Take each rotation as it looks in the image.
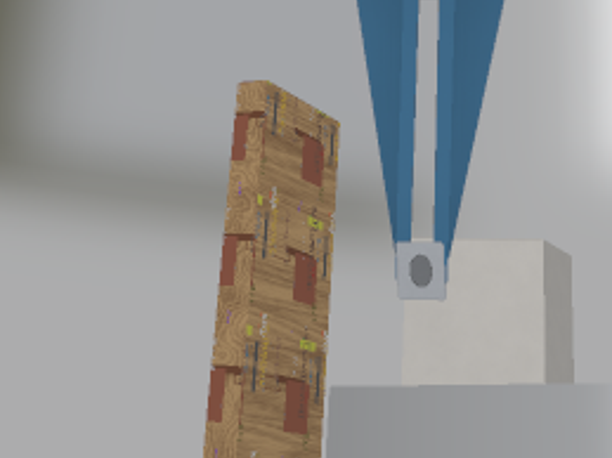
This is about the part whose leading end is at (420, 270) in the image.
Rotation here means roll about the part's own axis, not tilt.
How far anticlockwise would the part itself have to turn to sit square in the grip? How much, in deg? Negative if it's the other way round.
-4
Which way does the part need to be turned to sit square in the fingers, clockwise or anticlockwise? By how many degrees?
4° clockwise
